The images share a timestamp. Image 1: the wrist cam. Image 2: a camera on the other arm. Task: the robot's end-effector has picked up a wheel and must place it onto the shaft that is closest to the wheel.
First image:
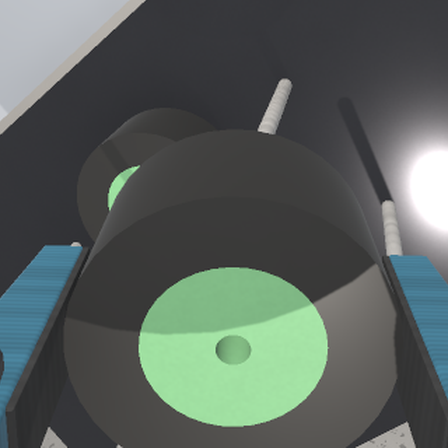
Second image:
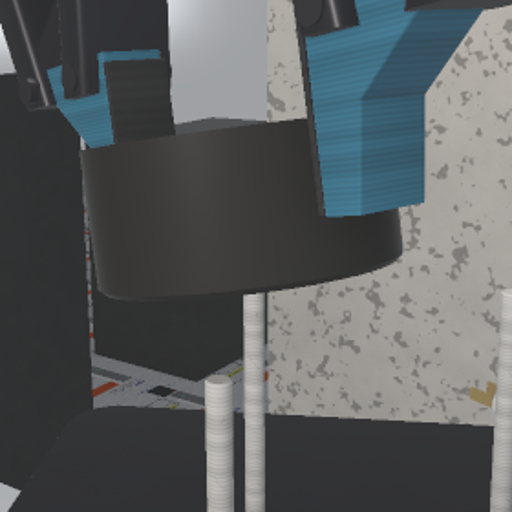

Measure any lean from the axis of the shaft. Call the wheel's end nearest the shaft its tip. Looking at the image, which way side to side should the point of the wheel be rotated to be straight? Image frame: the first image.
Right

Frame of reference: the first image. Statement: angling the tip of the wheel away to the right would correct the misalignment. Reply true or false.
true

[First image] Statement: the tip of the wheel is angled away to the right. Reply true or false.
false

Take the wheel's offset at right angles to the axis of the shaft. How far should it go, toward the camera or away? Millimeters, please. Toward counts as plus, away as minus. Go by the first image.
+5.9 mm

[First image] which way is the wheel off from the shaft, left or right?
right

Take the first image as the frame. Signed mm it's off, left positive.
-2.5 mm
